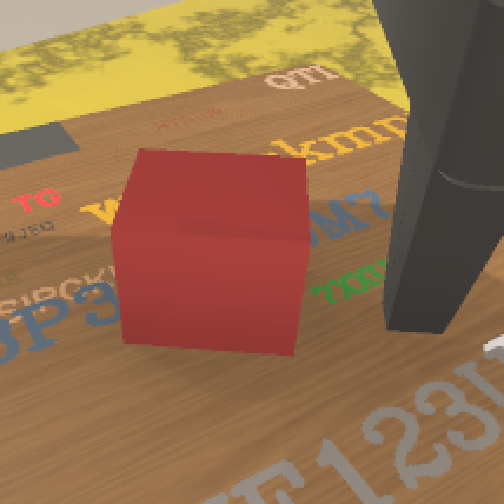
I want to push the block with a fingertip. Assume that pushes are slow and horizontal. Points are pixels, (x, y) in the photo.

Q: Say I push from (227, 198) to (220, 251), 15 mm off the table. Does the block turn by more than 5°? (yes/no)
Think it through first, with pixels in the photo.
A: In the photo, it goes mostly down.
The center of mass is at (214, 250). Projected to the push's height, it's at (214, 267).
The push's line passes through the center of mass.
Pushing down, through the center of mass, slides it with almost no turn.
Answer: no
